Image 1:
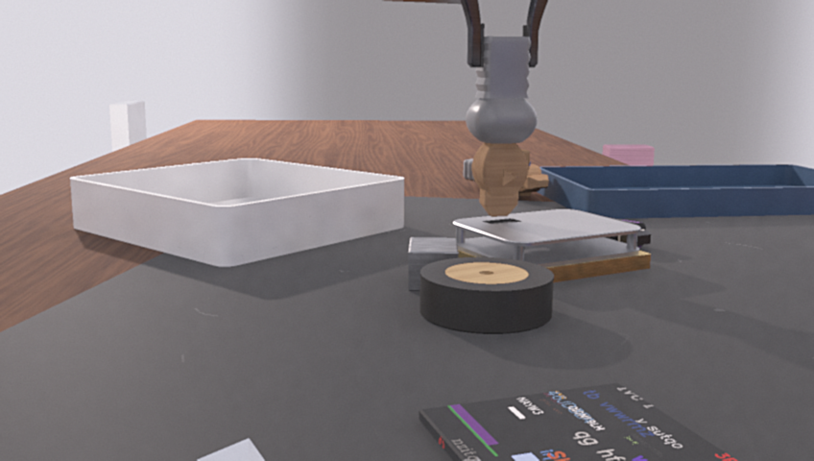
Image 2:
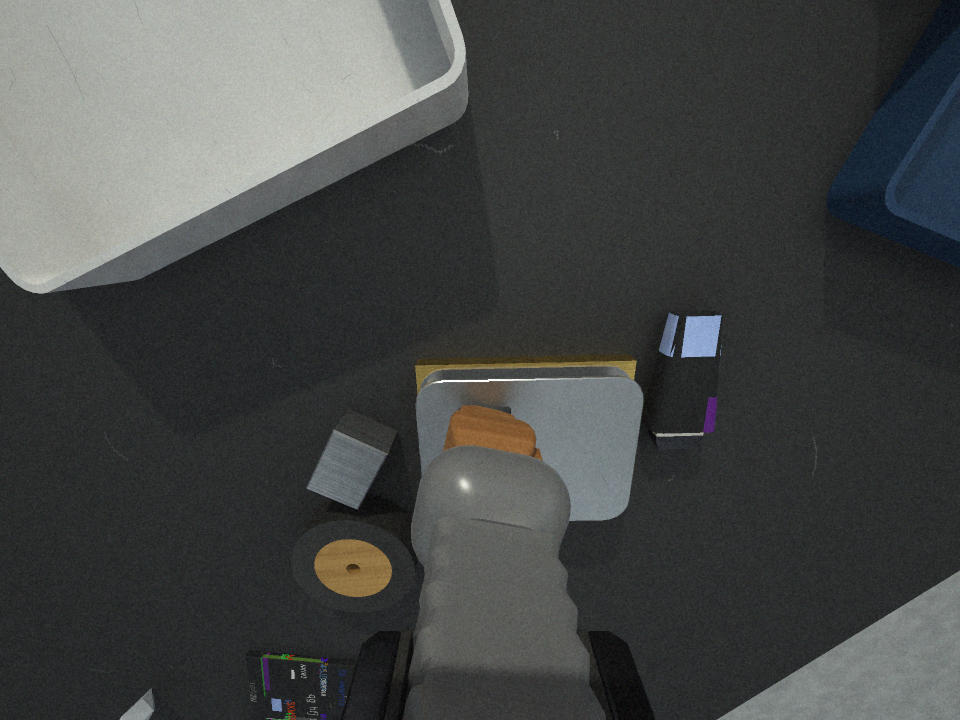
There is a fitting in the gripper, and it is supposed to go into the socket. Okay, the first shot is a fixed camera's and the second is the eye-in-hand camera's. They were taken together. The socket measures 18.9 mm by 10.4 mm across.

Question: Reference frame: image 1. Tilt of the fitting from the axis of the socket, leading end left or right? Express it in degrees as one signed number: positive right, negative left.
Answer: 0
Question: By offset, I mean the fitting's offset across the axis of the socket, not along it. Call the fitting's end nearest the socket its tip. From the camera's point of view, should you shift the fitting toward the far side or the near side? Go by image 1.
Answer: The near side
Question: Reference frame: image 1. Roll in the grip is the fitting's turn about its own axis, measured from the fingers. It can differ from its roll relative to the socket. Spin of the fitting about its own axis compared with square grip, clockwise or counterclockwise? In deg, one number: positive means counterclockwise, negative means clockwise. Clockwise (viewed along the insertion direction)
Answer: -12
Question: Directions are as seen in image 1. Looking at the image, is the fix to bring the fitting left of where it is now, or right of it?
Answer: The fix is to bring it right.
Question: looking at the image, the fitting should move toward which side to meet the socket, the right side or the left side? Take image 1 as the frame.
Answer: the right side
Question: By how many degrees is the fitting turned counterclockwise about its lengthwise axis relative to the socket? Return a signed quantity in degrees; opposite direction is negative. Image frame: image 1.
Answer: -14
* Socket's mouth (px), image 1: [502, 221]
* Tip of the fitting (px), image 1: [498, 215]
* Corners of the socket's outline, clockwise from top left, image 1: [481, 221], [511, 218], [523, 221], [492, 224]
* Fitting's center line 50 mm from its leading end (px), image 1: [501, 118]
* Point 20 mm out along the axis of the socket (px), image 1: [503, 182]
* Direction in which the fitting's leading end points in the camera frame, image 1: [-0.01, 0.98, 0.20]
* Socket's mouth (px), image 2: [484, 419]
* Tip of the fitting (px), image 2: [484, 413]
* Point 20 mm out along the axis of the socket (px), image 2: [485, 451]
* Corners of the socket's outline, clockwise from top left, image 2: [457, 407], [511, 406], [511, 432], [458, 433]
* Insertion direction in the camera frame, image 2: [0.00, -0.34, 0.94]
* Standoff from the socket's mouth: 2 mm
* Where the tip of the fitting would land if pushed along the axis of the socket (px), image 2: [484, 410]
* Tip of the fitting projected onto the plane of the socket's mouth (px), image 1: [498, 220]
